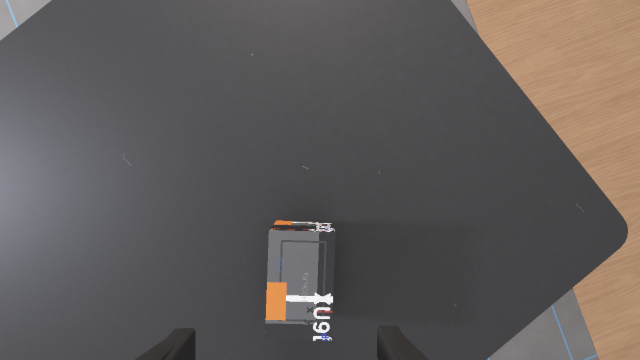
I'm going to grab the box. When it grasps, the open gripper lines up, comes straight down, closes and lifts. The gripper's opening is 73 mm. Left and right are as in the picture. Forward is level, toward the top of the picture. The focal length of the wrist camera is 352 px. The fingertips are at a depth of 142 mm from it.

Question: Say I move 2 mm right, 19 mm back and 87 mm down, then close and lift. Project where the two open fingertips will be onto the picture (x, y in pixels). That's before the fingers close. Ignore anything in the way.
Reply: (242, 311) and (354, 310)

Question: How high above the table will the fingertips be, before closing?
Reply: 14 mm

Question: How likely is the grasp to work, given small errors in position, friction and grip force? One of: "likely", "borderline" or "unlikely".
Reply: likely

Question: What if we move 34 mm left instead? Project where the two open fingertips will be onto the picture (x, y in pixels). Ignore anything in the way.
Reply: (109, 345) and (293, 343)
